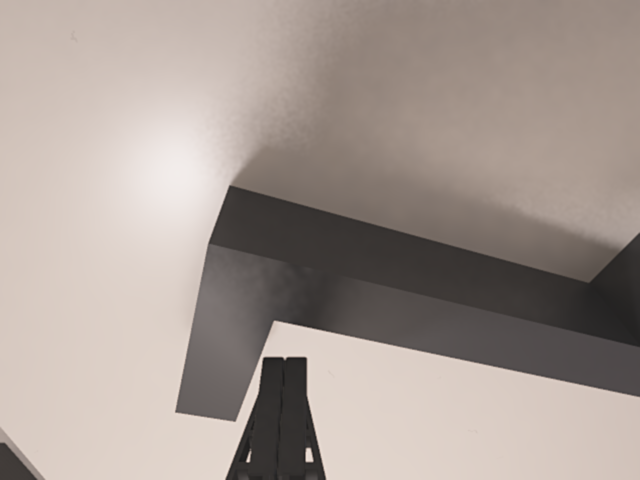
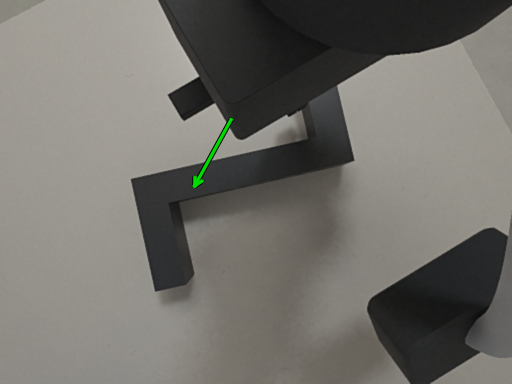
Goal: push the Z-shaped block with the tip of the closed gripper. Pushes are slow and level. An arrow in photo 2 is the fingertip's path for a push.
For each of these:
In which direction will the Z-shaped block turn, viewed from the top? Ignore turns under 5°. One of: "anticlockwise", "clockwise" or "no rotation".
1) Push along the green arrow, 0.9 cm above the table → anticlockwise
